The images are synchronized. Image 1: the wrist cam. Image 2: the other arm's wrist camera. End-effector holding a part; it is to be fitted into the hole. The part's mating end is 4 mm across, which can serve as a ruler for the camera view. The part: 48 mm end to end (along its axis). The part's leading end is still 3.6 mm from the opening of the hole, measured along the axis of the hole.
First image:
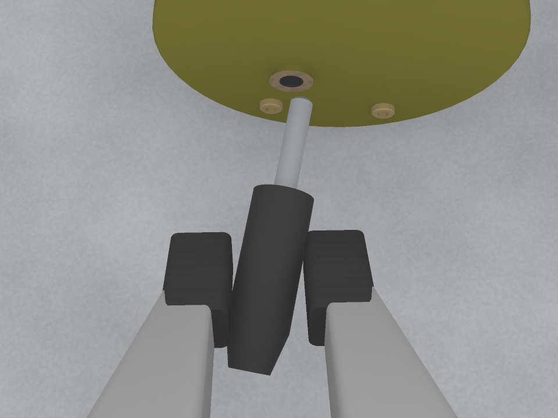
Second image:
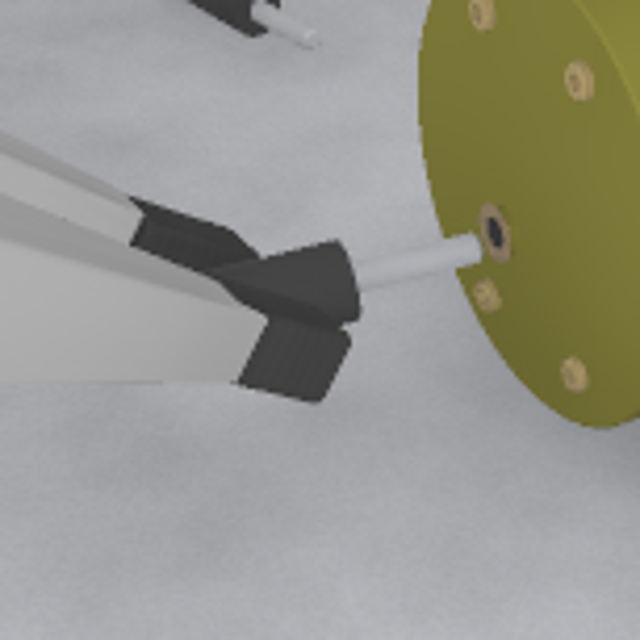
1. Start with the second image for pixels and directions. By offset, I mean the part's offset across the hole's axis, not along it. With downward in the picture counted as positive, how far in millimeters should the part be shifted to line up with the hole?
-1.1 mm

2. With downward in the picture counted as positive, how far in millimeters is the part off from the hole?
+1.1 mm

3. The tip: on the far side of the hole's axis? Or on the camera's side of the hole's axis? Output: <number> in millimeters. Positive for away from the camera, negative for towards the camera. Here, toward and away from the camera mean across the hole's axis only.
-1.8

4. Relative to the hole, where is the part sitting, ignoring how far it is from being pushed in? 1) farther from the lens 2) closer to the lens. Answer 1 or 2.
2

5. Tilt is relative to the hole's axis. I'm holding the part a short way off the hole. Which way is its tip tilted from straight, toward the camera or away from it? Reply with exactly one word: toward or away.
toward

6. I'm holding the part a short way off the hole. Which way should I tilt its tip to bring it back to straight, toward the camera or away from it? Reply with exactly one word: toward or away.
away

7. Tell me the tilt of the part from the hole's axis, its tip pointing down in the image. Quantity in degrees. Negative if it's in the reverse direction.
+2
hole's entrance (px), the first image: [291, 81]
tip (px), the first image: [302, 99]
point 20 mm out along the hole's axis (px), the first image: [286, 185]
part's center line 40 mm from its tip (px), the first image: [258, 321]
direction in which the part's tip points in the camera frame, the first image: [0.19, -0.95, 0.24]
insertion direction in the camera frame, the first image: [0.04, -0.96, 0.29]
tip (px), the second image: [479, 246]
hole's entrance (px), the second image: [495, 233]
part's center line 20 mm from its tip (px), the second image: [331, 284]
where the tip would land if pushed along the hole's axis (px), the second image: [503, 239]
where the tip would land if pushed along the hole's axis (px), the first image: [302, 81]
